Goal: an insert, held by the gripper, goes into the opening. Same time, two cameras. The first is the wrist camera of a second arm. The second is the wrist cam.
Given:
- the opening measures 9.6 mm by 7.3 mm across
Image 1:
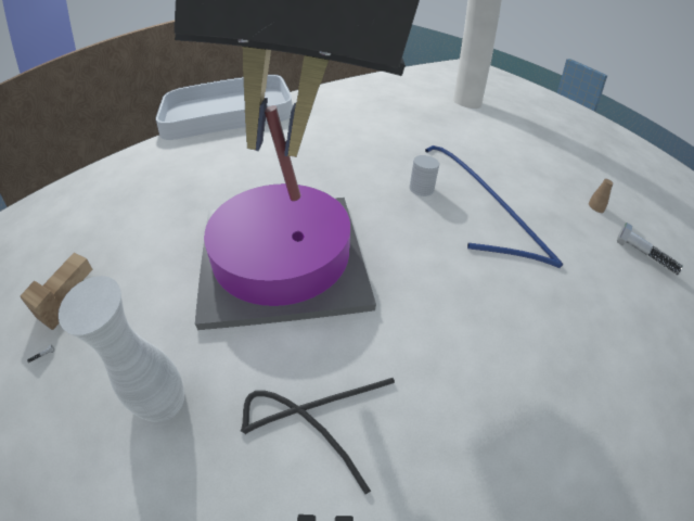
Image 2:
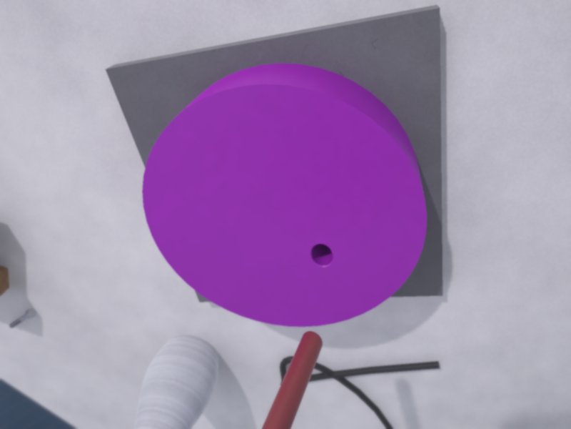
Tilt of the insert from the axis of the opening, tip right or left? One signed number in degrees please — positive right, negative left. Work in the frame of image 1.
11
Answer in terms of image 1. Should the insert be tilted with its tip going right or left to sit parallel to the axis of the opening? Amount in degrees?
11 degrees left
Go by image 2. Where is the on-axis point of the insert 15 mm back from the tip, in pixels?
(294, 384)
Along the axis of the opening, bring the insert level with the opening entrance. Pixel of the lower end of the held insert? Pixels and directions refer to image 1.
(298, 241)
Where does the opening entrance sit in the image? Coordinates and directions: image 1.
(298, 236)
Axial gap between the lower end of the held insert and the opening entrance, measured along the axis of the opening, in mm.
34 mm
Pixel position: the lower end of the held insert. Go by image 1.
(295, 196)
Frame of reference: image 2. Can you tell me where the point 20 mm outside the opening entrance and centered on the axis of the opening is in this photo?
(315, 296)
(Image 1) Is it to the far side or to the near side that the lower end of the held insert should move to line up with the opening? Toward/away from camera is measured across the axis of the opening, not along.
Far side
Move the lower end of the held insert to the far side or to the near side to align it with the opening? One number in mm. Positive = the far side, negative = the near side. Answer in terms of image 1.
5
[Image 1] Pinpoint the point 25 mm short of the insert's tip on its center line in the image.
(284, 158)
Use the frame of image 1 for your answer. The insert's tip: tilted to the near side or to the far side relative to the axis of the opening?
Near side
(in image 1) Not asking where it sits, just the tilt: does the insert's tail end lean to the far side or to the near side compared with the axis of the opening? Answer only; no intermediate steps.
Far side
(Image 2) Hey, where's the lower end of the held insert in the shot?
(312, 341)
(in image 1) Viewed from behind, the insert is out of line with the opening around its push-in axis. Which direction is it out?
Clockwise
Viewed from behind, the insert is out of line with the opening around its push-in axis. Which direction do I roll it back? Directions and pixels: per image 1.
Counterclockwise
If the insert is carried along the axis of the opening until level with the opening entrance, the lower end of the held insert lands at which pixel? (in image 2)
(323, 266)
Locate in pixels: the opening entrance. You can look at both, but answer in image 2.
(321, 255)
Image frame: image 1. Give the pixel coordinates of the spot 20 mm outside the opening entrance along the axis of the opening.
(296, 210)
